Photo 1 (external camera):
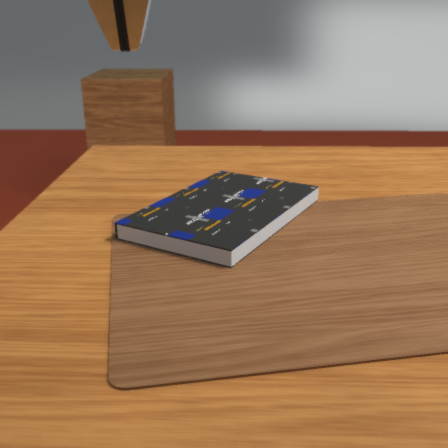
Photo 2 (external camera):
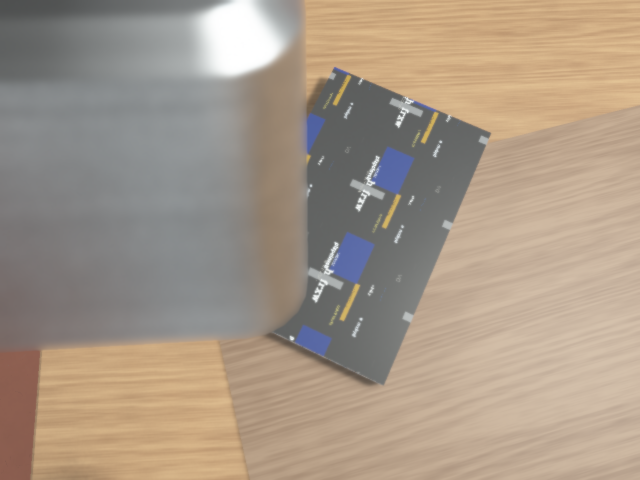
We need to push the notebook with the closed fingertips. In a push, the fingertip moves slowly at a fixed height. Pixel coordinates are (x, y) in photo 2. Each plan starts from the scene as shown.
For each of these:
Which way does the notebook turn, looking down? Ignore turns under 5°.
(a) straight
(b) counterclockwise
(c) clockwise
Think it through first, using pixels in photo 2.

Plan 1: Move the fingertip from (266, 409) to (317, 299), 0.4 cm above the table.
Center of mass: (356, 217)
The line of the push goes through the center of mass.
That leaves almost no lever to turn it.
Answer: a

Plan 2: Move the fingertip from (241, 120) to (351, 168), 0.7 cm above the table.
Center of mass: (356, 217)
Looking along the push, its line passes 2.3 cm left of the center of mass.
Pushing on the left turns it clockwise.
Answer: c

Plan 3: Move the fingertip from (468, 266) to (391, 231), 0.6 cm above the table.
Center of mass: (356, 217)
Looking along the push, its line passes 0.1 cm right of the center of mass.
That leaves almost no lever to turn it.
Answer: a
